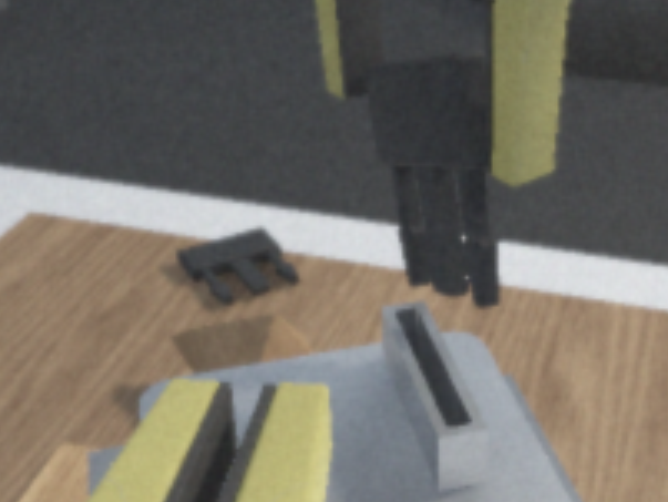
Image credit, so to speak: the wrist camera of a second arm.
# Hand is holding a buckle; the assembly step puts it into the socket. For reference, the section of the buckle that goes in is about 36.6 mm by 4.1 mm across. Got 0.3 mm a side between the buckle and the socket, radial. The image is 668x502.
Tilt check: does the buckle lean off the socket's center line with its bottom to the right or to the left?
right

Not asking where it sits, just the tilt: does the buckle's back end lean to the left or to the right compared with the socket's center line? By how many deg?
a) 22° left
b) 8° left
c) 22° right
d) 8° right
b

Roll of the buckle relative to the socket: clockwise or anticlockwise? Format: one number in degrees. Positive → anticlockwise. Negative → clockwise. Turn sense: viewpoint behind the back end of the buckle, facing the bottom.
+11

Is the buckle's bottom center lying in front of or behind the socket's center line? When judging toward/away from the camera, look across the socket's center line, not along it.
behind

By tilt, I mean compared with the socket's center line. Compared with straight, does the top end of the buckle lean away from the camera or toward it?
away

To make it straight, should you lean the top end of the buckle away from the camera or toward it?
toward

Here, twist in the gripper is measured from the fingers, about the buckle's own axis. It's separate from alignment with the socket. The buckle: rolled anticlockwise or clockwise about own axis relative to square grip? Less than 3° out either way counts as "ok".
clockwise
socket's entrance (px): (430, 363)
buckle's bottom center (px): (451, 294)
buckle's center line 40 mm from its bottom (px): (422, 78)
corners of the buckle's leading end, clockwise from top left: (407, 285), (425, 281), (502, 304), (481, 309)
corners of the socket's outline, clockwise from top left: (393, 311), (416, 307), (473, 423), (446, 428)
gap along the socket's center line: 8 mm
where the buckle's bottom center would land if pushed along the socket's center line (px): (451, 326)
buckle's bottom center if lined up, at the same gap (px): (430, 330)
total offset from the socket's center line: 13 mm
